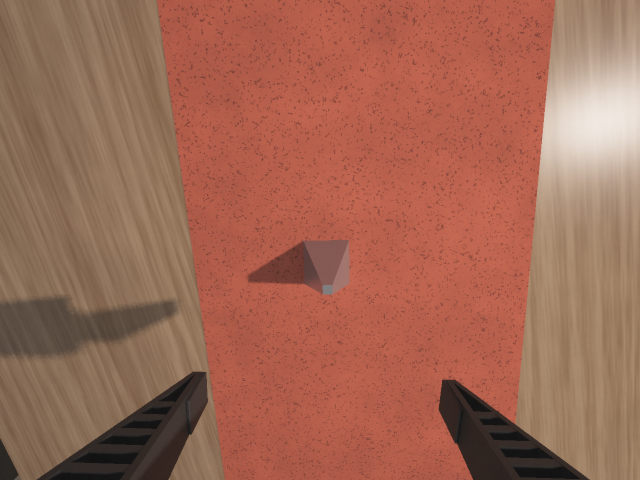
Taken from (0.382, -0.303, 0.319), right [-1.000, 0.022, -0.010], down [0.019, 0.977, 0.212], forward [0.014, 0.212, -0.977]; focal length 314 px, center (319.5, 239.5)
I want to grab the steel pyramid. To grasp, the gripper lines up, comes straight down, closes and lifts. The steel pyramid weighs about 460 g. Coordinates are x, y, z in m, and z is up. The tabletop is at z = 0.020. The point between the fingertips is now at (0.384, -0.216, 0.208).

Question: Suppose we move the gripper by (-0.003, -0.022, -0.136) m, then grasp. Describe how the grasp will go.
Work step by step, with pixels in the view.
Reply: Open fingertips: (269, 251) and (384, 254)
Their height above the table: 0.052 m
Way in: clear.
Between the pads: nothing. They close 0.007 m to the side of it.
Answer: The fingers miss it, and close on air.

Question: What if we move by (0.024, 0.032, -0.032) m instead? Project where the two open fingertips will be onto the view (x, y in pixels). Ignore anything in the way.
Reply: (189, 399) and (367, 405)

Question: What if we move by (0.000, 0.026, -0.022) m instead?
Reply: (228, 403) and (420, 409)
